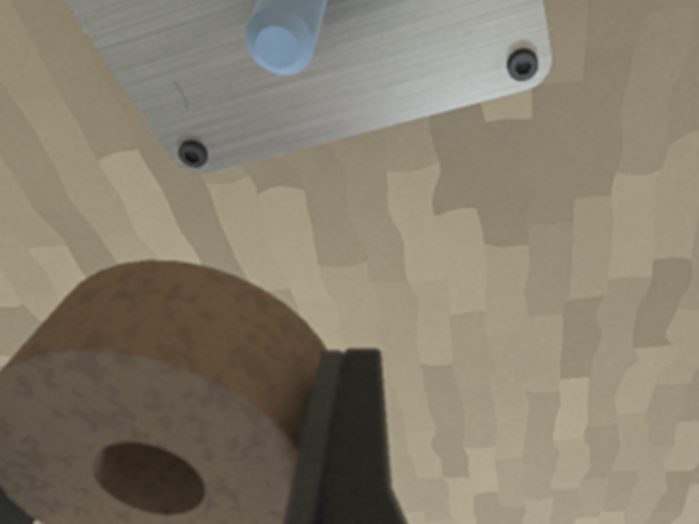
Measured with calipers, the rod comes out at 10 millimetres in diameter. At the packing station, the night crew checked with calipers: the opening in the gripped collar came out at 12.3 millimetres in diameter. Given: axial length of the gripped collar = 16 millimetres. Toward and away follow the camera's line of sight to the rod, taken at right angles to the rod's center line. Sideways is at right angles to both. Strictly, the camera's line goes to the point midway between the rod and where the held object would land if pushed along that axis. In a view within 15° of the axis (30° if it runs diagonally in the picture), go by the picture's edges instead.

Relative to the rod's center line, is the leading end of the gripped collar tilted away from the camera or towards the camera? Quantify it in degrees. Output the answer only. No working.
7° away
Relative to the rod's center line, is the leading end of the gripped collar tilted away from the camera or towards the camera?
Away
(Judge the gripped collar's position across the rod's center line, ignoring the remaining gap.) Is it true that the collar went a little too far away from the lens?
Yes
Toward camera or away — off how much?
23.9 mm away from the camera.
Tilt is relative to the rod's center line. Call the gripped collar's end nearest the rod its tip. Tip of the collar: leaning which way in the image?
Right
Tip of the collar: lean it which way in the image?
Left
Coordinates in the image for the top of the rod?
(277, 47)
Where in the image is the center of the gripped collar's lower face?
(200, 380)
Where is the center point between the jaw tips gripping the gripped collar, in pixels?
(176, 426)
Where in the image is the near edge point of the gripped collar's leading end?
(238, 275)
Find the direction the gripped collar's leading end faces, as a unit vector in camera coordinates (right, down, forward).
[0.08, -0.61, 0.79]
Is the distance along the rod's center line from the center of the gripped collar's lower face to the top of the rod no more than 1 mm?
No
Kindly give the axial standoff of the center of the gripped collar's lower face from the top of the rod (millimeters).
43.5
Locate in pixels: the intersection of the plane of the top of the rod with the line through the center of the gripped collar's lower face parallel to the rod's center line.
(259, 179)
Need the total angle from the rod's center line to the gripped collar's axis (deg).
11
